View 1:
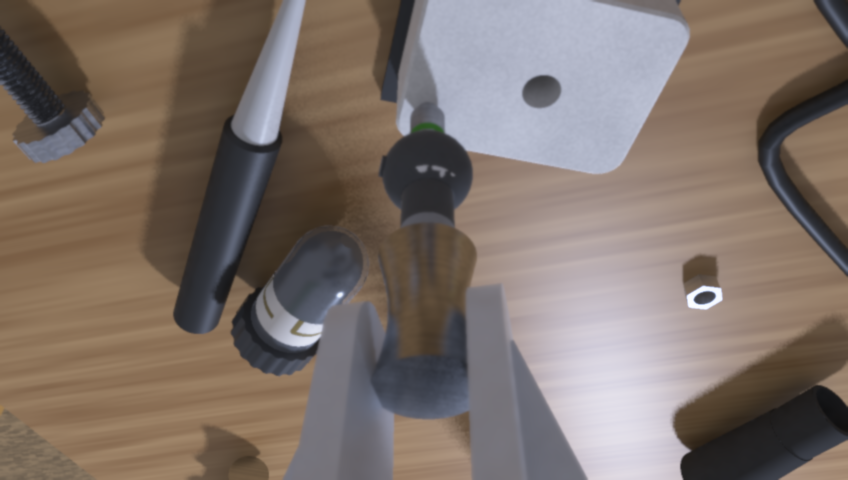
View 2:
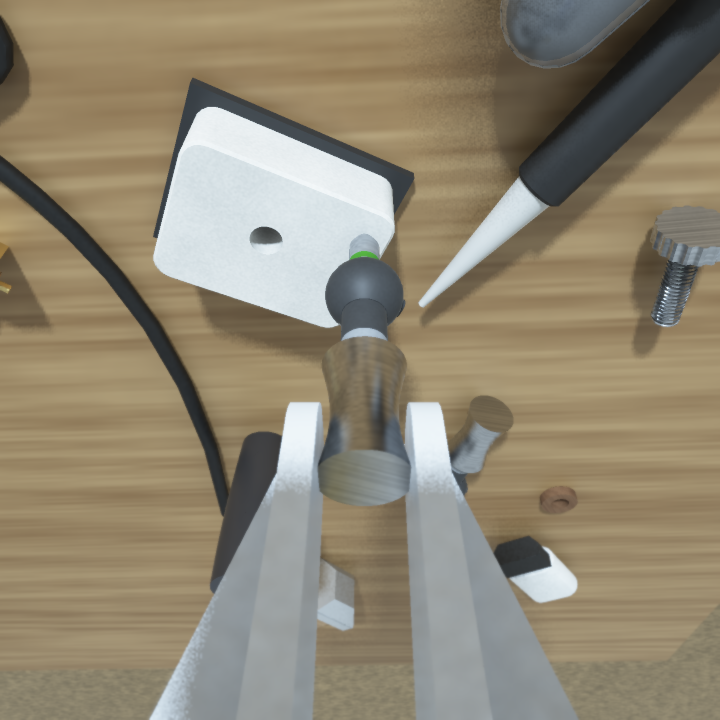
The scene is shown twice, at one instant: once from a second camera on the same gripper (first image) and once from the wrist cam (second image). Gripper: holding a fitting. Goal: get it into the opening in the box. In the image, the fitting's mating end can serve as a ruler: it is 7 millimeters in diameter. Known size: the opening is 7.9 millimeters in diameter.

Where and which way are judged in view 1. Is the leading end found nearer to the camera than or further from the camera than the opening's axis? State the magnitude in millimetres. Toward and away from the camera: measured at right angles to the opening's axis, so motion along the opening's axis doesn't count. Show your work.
View 1: leading end at [427, 111], opening at [541, 91]
View 2: leading end at [364, 241], opening at [266, 240]
Let g be the gap along the axis, d the offset away from view 1's camera, and s the offset to the right in view 1
s ≈ -23.3 mm
In view 1 it looks -1.6 mm out along the axis: 0.57 g + 0.82 d + 0.12 s = -1.6
In view 2 it looks -5.0 mm out along the axis: 0.58 g - 0.8 d + 0.18 s = -5.0
Solving: g = 0.3 mm, d = 1.2 mm
Answer: 1.2 mm further
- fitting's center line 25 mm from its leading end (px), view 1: [427, 192]
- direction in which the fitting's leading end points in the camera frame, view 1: [0.00, -0.71, 0.70]
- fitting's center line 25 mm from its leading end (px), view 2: [364, 310]
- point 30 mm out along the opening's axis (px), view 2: [249, 325]
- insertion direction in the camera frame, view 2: [0.00, -0.71, 0.70]
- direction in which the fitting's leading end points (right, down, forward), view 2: [0.00, -0.71, 0.70]
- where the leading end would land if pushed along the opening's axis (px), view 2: [364, 241]
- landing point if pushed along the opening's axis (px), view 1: [427, 110]
